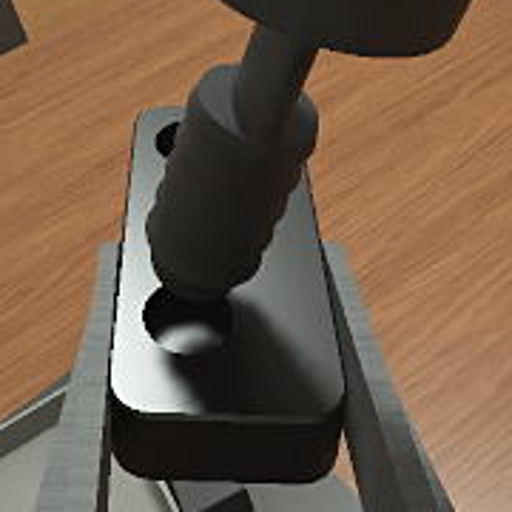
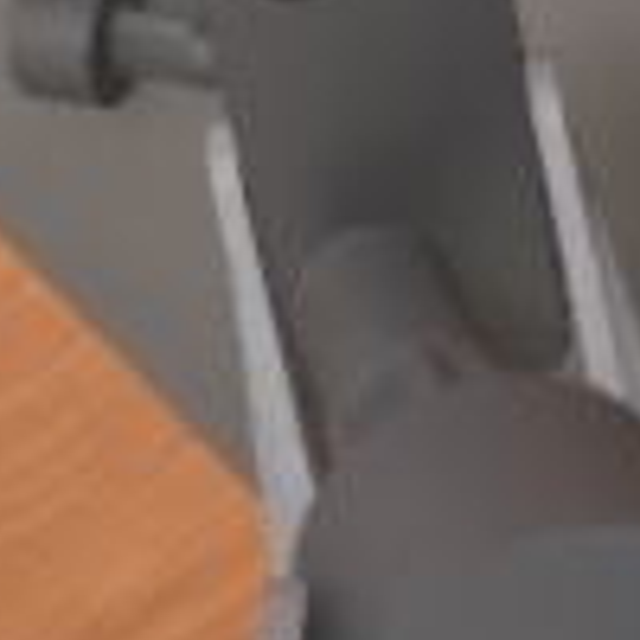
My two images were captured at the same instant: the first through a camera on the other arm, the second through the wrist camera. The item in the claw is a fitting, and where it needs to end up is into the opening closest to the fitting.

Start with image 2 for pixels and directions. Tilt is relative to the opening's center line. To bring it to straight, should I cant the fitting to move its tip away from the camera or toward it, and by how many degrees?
Tip toward the camera, 1.7°
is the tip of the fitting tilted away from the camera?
yes
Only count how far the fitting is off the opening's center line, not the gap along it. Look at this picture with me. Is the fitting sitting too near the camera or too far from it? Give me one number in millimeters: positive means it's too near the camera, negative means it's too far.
+4.4 mm
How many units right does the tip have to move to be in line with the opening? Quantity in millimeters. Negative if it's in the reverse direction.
0.6
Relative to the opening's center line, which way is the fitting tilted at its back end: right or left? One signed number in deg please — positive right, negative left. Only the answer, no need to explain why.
14.8
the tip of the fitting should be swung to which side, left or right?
right
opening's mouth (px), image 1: (187, 315)
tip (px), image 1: (192, 266)
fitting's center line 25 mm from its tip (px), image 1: (235, 159)
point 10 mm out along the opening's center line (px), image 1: (188, 272)
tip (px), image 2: (361, 275)
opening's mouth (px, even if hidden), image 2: (365, 282)
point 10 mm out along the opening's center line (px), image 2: (361, 319)
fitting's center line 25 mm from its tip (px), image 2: (407, 374)
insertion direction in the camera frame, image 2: [0.02, -0.34, 0.94]
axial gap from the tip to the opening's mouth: 6.9 mm
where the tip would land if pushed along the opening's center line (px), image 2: (364, 251)
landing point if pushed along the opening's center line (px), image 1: (192, 294)
